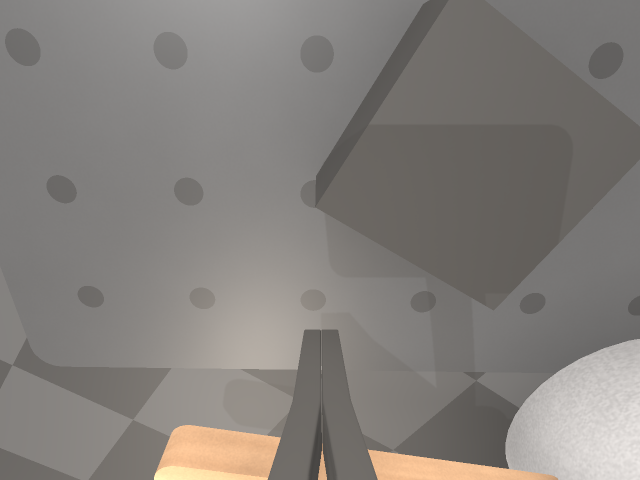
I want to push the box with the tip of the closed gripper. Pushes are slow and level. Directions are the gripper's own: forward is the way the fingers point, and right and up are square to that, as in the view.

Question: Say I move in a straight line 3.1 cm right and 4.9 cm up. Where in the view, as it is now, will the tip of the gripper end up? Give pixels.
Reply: [429, 217]

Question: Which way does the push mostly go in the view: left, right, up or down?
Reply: up

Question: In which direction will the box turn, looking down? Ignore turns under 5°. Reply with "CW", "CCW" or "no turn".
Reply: no turn

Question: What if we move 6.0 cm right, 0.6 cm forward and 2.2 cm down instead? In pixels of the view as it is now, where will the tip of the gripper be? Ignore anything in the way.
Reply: [480, 386]

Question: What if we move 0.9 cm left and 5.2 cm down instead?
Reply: [300, 456]

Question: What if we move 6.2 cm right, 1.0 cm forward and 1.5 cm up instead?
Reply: [499, 299]

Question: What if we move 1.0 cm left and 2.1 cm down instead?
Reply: [293, 399]

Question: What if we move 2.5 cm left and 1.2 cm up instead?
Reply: [244, 326]
